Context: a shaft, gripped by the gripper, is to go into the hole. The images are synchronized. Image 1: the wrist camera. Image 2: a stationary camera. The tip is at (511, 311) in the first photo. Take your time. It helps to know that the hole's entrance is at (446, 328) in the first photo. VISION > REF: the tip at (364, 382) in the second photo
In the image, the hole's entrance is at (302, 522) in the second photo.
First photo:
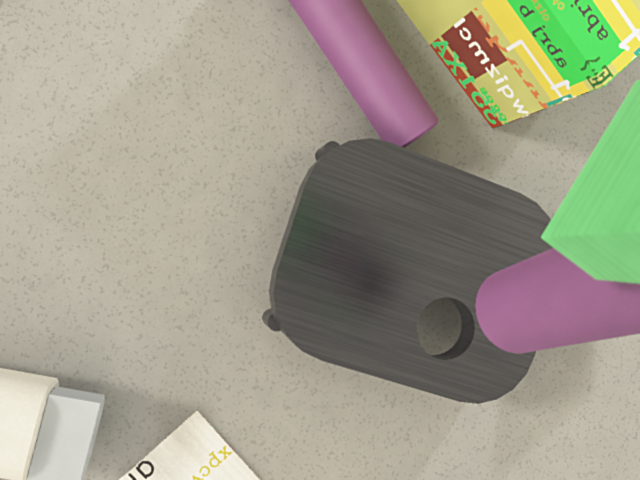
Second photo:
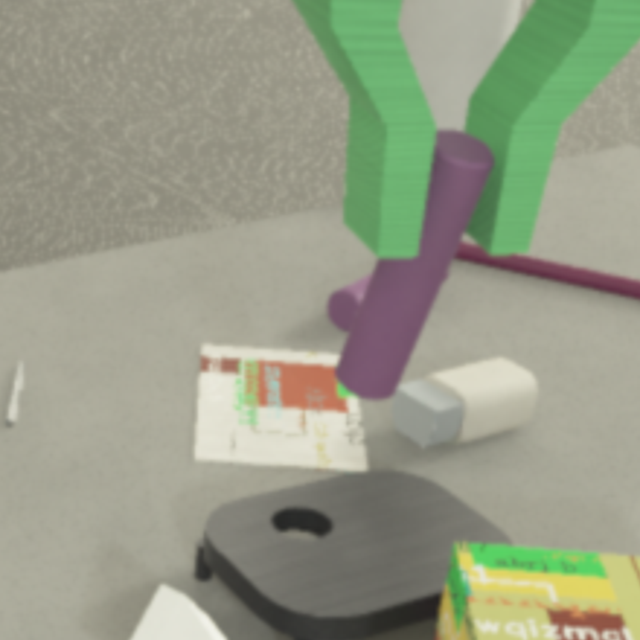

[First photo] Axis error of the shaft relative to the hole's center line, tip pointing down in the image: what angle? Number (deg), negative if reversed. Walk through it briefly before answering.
Tip at (511, 311)
20 mm back along its center line: (576, 292)
If it were straight, that would be at (577, 323)
The difference has a component of 30.1 px up in the image
At about 6.1 px/mm, that's 30.1 / 6.1 = 4.9 mm
Its tail end leans asin(4.9 / 20) = 14° that way, so its tip points down in the image
Answer: 14
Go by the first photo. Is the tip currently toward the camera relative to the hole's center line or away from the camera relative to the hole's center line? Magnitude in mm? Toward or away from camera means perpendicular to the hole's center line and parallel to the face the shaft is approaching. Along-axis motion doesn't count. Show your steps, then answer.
The first photo: tip at (511, 311), hole at (446, 328)
The second photo: tip at (364, 382), hole at (302, 522)
Let g be the gap along the axis, d the offset away from the first photo's camera, and s the offset downward in the first photo
s ≈ -7.3 mm
In the first photo it looks 11.1 mm out along the axis: 0.43 g + 0.9 d + 0.05 s = 11.1
In the second photo it looks 37.0 mm out along the axis: 0.86 g - 0.34 d + 0.39 s = 37.0
Solving: g = 43.2 mm, d = -7.9 mm
Answer: 7.9 mm toward
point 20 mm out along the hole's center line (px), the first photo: (482, 339)
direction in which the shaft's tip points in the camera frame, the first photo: [-0.23, 0.26, 0.94]
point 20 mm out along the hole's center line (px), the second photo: (310, 457)
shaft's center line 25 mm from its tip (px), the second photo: (398, 300)
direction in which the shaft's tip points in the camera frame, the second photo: [-0.22, 0.72, 0.66]
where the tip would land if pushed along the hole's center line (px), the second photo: (342, 528)
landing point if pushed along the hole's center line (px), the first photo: (424, 295)
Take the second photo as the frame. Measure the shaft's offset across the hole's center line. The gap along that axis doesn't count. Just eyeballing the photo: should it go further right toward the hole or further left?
It should go further left.
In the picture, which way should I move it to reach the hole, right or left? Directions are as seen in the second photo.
left
